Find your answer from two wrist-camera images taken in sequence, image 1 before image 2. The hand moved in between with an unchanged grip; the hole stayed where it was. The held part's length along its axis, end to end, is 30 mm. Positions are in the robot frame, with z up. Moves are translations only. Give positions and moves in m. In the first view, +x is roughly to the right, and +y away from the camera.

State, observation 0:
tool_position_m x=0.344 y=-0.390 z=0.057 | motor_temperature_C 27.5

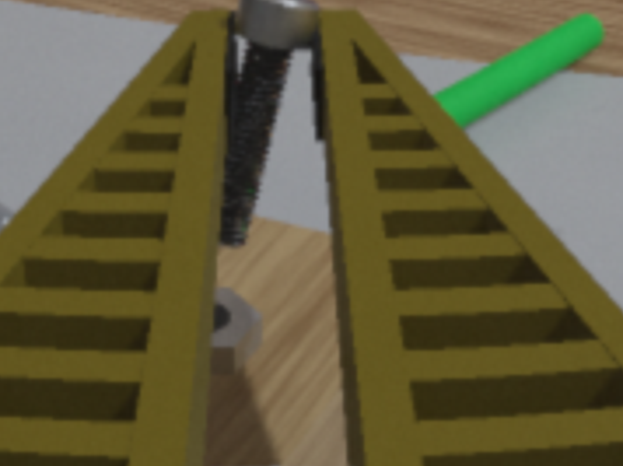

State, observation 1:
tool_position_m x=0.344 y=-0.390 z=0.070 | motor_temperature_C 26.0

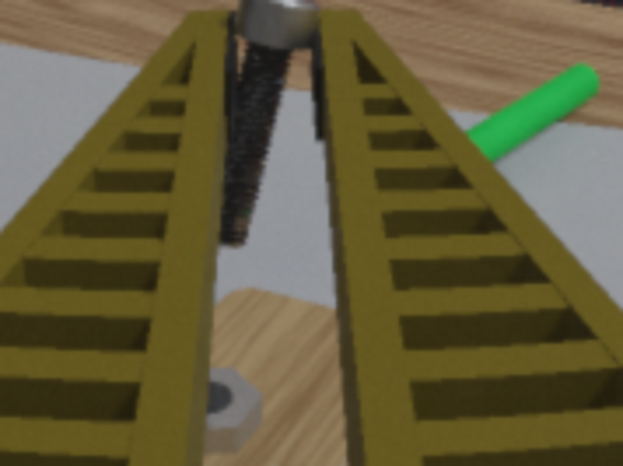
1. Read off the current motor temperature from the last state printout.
26.0 C
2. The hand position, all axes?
x=0.344 y=-0.390 z=0.070
